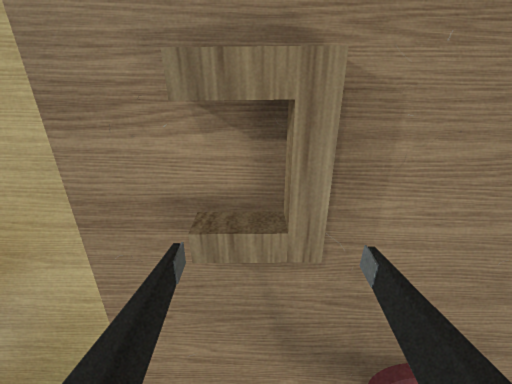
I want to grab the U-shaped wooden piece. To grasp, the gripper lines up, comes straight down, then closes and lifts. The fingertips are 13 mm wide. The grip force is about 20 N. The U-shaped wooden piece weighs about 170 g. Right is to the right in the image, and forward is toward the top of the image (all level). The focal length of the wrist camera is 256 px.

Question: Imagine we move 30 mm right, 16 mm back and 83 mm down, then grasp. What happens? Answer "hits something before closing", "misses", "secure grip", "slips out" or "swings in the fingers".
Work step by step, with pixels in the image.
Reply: Open fingertips: (250, 202) and (356, 204)
Their height above the table: 13 mm
Way in: clear.
The fingers overlap it by 21 mm from their tips.
Width at the pads: 27 mm
Once gripped, the pads press on it head-on.
Weight: about 170 g
Center of mass: (272, 166), 42 mm horizontally from the middle of where it's gripped
The pads can hold that.
Answer: secure grip
